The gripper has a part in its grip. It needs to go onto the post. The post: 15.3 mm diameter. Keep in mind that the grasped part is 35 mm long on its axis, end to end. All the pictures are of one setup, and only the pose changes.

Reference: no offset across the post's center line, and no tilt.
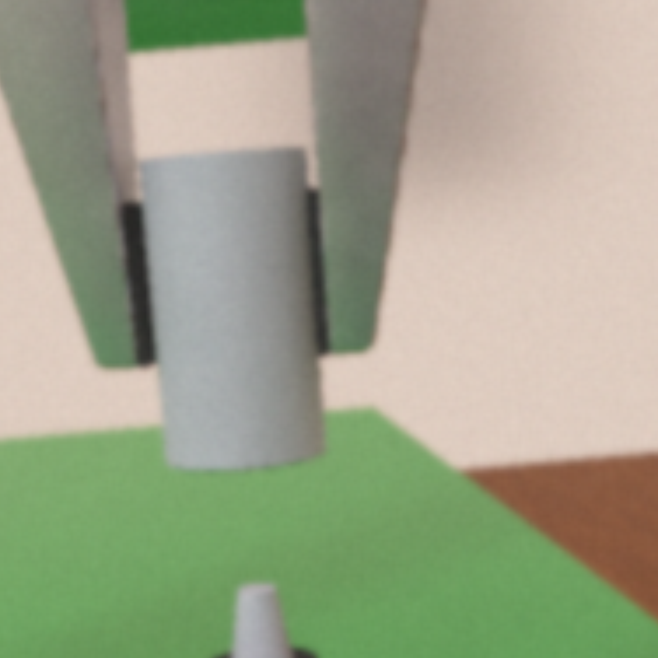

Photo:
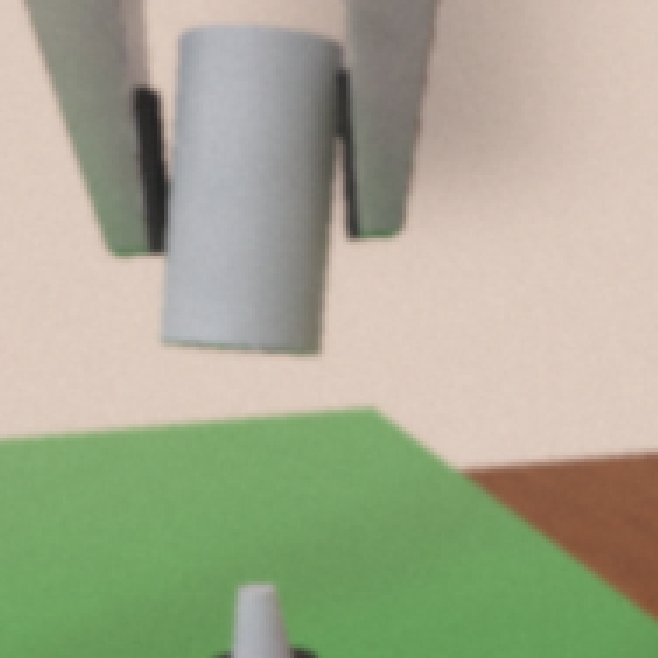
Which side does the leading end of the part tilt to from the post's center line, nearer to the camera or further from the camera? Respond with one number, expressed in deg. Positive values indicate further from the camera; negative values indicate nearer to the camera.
-6
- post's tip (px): [256, 588]

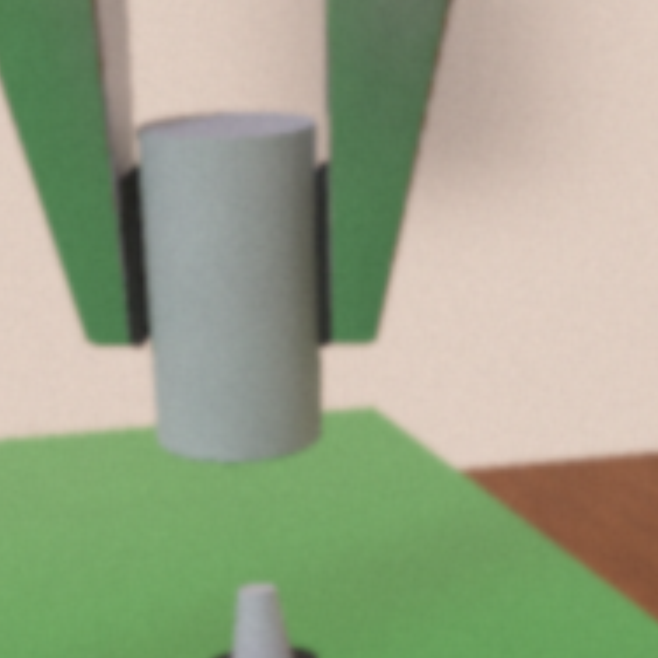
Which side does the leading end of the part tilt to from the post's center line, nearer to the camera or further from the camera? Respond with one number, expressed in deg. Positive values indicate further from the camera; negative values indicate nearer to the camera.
11
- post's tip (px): [256, 588]

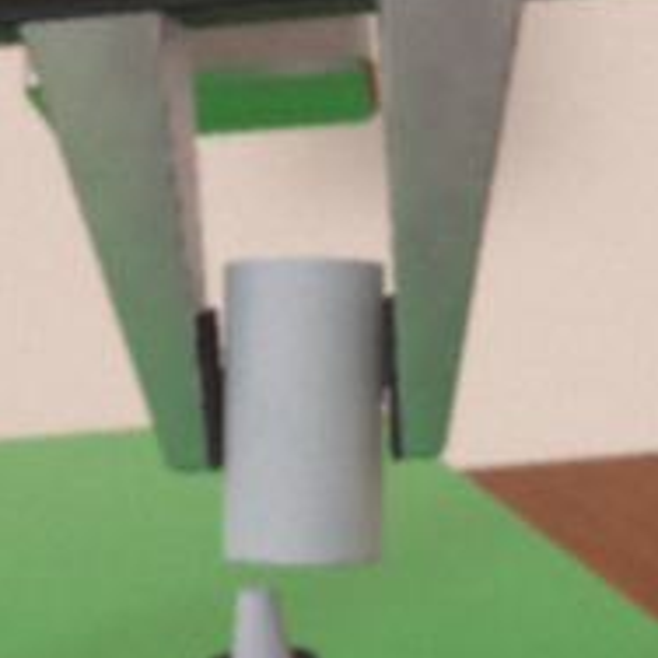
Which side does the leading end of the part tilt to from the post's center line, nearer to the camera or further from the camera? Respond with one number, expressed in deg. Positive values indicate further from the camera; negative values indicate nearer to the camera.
-7
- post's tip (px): [256, 588]

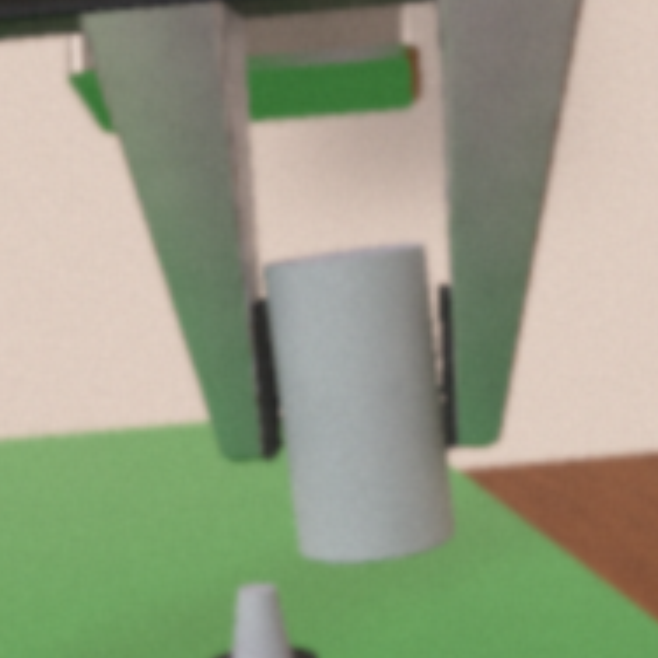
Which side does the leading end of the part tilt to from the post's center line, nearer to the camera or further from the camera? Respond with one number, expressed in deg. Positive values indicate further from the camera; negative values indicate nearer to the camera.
1
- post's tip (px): [256, 588]

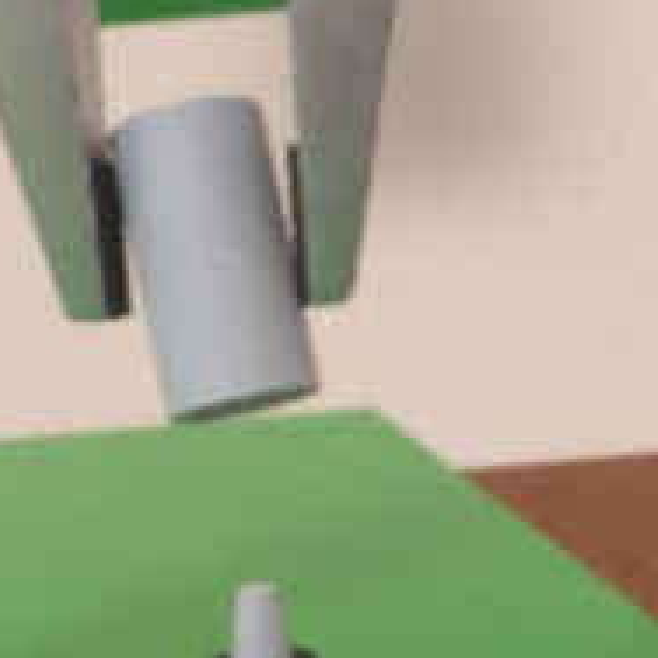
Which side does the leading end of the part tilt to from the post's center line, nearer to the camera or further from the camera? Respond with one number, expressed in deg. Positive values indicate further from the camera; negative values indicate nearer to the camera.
-13
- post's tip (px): [256, 588]

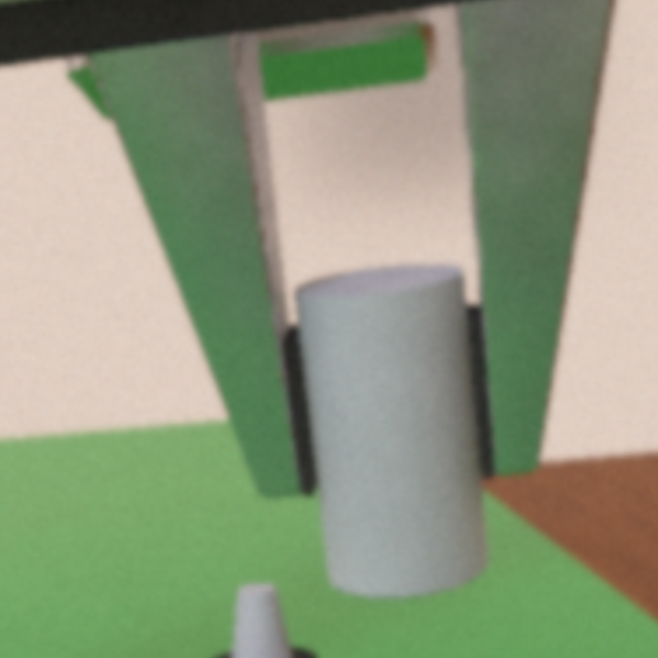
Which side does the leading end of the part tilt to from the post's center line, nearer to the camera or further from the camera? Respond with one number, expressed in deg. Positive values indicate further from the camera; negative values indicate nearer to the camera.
6
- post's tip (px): [256, 588]
